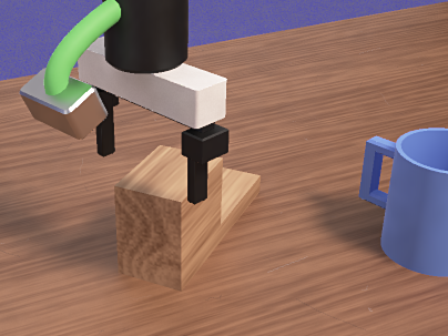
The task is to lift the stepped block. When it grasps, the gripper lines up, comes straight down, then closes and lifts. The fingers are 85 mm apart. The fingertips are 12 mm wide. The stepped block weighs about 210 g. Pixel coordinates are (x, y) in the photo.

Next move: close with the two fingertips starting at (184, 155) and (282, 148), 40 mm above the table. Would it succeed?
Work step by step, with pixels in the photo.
Way in: clear.
Between the pads: nothing. They close 24 mm short of it.
Answer: No.
